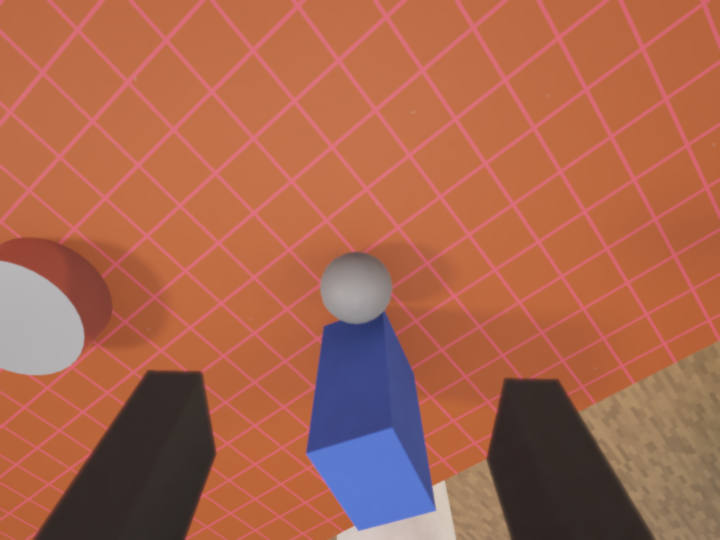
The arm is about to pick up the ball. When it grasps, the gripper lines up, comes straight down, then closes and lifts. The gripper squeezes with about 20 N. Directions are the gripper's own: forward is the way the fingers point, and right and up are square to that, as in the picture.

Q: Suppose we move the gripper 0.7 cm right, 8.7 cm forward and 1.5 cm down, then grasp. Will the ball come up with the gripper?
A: No.
